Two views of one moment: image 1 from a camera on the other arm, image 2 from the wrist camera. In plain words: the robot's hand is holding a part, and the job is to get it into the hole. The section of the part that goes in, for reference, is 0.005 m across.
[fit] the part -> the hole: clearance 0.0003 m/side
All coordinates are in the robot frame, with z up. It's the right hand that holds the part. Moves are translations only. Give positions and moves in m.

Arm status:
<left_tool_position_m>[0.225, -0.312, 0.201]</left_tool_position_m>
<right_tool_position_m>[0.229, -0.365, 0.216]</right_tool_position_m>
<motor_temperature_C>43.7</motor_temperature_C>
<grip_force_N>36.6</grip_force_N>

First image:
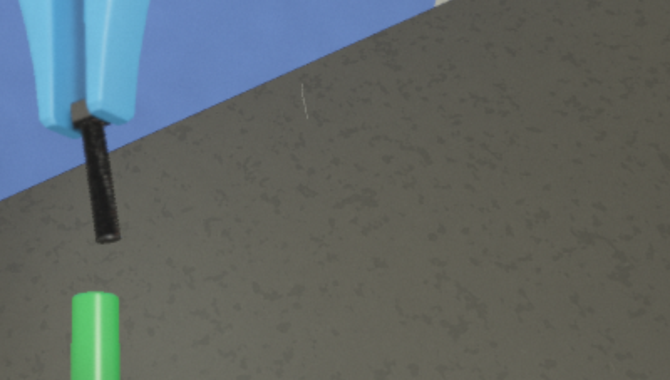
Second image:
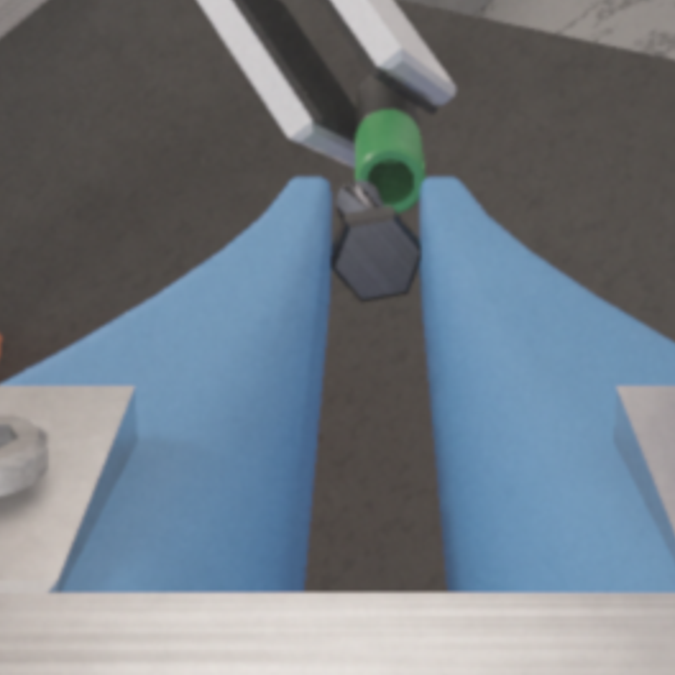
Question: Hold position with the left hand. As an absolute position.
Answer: [0.225, -0.312, 0.201]
